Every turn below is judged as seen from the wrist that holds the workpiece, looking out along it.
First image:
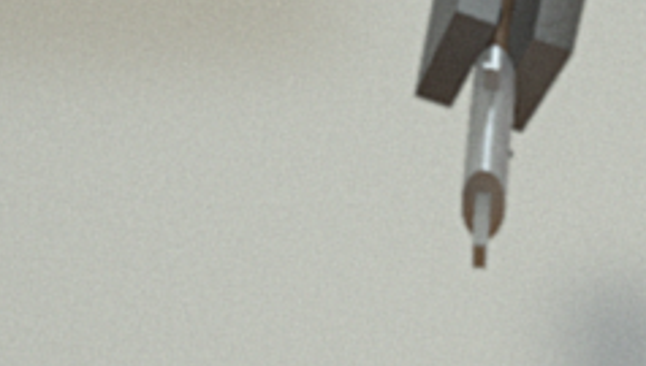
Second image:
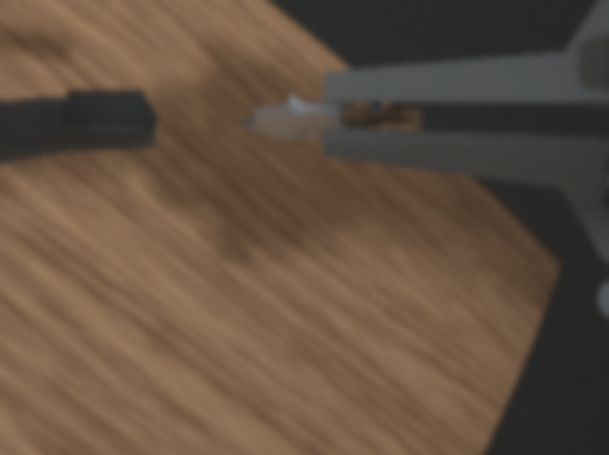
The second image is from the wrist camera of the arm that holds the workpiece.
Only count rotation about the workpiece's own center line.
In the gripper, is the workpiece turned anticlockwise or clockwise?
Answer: Clockwise
